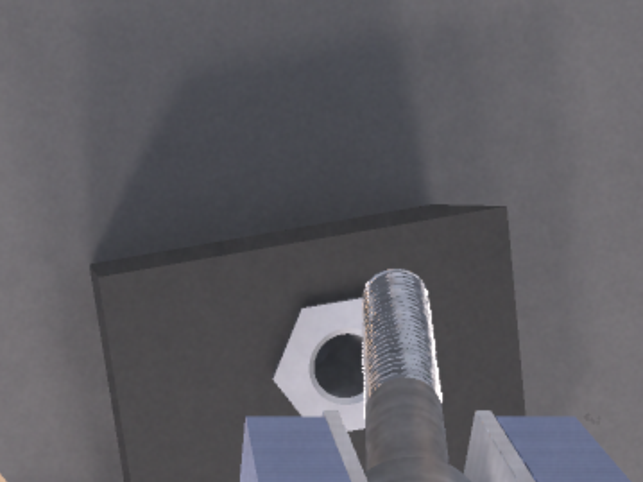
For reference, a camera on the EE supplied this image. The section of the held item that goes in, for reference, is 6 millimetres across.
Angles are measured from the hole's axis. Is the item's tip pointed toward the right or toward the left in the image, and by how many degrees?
Toward the right, 11°
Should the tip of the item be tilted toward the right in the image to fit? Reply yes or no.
no
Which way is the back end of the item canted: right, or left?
It's canted left.
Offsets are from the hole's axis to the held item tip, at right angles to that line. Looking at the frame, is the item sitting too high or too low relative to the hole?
Too high
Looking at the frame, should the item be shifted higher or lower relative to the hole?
Lower
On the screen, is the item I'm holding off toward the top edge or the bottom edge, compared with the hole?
top
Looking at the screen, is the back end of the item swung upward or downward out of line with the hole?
downward
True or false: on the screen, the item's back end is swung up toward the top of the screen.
False
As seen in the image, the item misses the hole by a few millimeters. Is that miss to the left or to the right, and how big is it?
To the left, 2.8 mm
